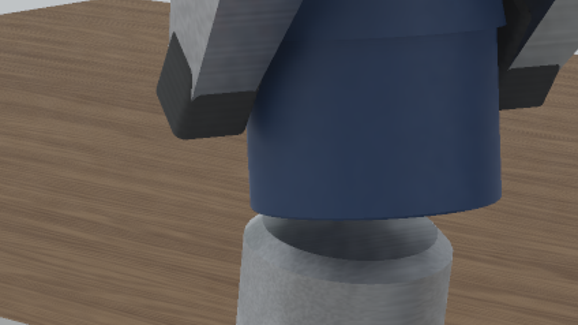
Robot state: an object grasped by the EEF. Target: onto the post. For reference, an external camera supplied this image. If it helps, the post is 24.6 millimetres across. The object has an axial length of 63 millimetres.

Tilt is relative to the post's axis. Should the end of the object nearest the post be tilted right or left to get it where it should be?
left

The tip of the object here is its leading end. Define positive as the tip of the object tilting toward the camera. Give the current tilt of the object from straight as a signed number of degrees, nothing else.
14

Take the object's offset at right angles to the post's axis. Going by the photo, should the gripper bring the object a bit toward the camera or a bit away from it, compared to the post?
A bit away from the camera, 4.9 mm.

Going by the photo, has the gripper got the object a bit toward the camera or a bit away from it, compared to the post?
A bit toward the camera, 4.9 mm.

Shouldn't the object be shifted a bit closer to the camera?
No

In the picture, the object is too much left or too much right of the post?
Too much right
